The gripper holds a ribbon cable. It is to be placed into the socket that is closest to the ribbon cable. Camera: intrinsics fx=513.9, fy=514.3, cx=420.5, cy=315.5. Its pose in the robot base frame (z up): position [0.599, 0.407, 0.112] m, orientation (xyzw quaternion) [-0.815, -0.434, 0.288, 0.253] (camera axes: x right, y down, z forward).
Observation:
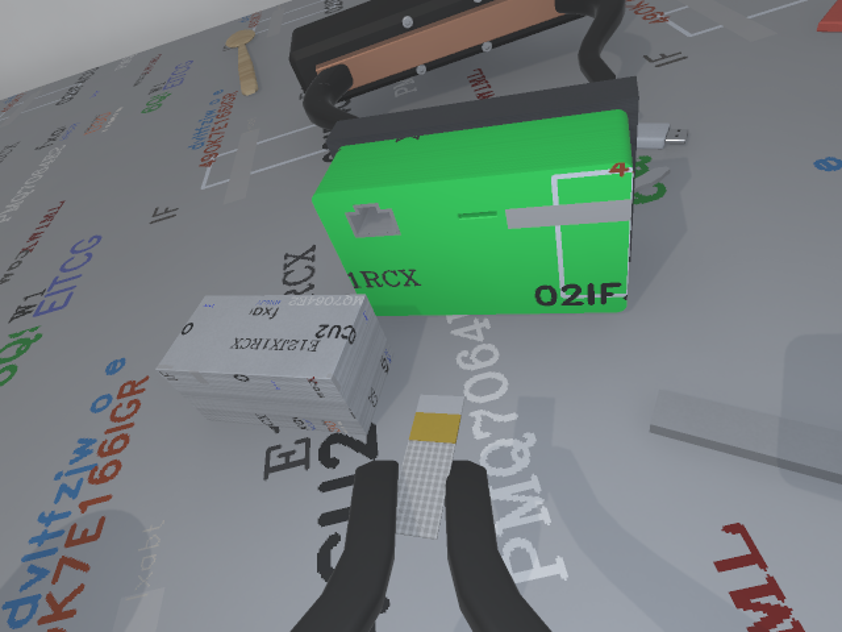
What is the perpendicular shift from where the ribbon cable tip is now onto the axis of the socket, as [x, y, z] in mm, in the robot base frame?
[0.0, 0.0, 2.3]

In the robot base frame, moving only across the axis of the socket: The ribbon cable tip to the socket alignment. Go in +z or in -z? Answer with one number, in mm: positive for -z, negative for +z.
-2

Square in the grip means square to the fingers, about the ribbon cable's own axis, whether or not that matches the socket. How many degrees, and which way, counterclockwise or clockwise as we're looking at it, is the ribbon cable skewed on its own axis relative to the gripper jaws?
16 degrees counterclockwise

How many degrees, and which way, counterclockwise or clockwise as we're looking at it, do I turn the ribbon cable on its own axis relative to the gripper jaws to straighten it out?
16 degrees clockwise

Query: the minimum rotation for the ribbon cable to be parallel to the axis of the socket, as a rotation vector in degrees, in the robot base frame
[0, 0, 1]

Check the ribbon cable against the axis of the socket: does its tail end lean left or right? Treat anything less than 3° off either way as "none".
none

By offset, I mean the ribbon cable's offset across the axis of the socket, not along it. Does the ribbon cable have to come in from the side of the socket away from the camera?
Yes

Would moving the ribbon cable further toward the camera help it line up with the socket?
Yes

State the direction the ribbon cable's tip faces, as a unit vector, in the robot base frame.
[-0.75, 0.66, 0.01]

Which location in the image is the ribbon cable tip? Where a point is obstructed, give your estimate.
(442, 396)

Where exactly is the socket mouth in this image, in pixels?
(477, 215)

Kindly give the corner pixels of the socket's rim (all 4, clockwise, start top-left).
(457, 214), (495, 211), (496, 216), (458, 219)

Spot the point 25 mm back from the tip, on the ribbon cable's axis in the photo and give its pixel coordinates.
(413, 523)

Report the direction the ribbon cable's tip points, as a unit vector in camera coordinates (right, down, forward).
[0.22, -0.75, 0.62]

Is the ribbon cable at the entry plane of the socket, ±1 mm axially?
no

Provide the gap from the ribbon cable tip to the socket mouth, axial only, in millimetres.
54 mm

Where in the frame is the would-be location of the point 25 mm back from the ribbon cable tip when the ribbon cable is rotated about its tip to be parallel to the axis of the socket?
(415, 523)

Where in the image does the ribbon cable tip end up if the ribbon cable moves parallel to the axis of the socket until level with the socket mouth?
(478, 222)
